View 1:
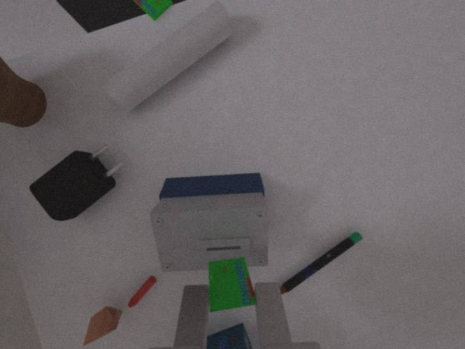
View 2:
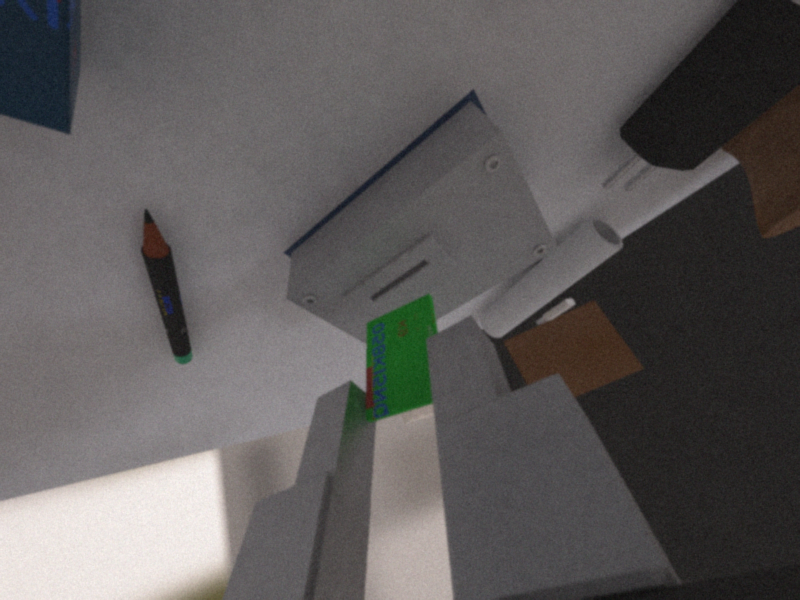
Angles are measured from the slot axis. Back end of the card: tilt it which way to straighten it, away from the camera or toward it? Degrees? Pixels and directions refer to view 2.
Toward the camera, 4°
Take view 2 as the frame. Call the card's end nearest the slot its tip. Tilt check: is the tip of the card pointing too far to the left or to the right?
right
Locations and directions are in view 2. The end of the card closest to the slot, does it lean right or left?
It leans right.
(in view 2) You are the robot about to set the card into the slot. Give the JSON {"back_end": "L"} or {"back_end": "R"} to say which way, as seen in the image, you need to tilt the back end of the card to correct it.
{"back_end": "R"}
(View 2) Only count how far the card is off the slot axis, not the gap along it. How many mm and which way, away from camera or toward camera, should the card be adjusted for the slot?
1.0 mm toward the camera.
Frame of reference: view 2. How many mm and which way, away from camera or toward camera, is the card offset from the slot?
1.0 mm away from the camera.
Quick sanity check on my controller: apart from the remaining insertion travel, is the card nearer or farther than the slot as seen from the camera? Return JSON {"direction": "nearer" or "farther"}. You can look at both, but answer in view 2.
{"direction": "farther"}
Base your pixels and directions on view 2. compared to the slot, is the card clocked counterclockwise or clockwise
clockwise
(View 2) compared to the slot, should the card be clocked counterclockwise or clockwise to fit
counterclockwise
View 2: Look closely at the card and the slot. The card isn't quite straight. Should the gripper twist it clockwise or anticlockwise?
anticlockwise
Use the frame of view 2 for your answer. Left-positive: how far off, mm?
2.0 mm
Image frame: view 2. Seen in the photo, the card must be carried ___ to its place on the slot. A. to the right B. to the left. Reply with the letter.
A
